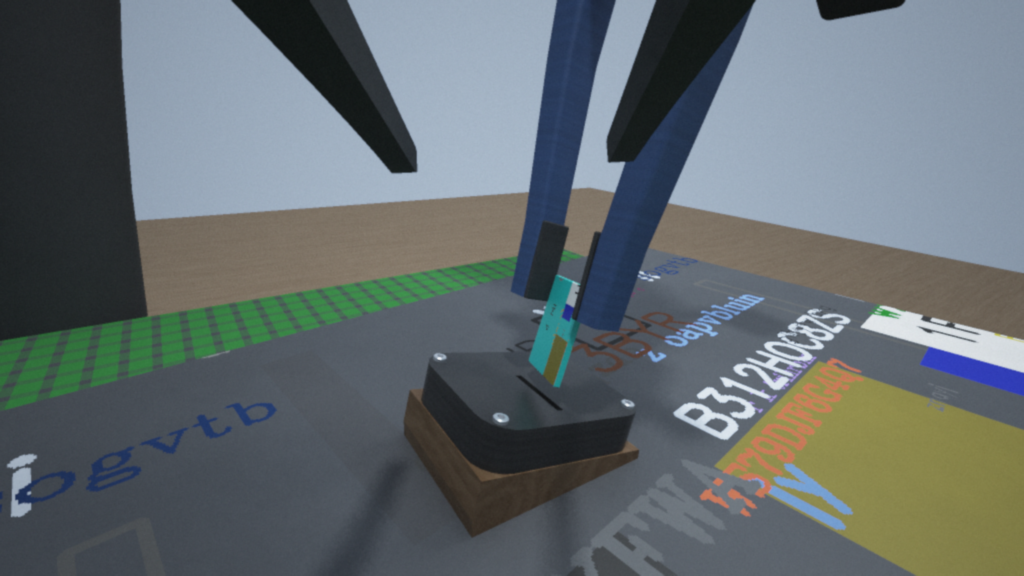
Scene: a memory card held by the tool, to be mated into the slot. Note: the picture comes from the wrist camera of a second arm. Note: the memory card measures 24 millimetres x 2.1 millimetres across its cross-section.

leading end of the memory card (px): (542, 373)
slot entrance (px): (538, 391)
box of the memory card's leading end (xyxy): [528, 361, 559, 388]
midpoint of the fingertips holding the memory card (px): (559, 309)
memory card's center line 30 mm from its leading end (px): (570, 287)
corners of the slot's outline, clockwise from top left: (515, 375), (520, 375), (563, 410), (557, 410)
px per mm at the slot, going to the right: 3.0
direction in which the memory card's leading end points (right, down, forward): [-0.30, 0.95, 0.10]
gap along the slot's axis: 6.7 mm
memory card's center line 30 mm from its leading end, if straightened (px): (565, 287)
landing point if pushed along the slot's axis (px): (537, 391)

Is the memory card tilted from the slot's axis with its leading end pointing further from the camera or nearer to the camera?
nearer

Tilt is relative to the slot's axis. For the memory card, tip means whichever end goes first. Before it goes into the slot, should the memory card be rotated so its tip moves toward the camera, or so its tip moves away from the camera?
It should be rotated so its tip moves away from the camera.

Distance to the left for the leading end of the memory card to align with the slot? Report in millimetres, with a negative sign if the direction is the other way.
-0.1

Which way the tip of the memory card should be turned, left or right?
It should be turned to the right.

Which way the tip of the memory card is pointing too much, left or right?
It points too much to the left.

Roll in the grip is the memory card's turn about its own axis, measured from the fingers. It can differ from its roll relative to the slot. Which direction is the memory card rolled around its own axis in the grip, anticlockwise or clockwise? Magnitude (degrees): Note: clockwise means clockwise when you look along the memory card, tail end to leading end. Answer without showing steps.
clockwise, 18°

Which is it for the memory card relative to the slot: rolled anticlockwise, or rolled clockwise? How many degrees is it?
clockwise, 18°

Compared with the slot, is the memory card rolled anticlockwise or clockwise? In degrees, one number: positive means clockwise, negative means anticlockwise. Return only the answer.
18
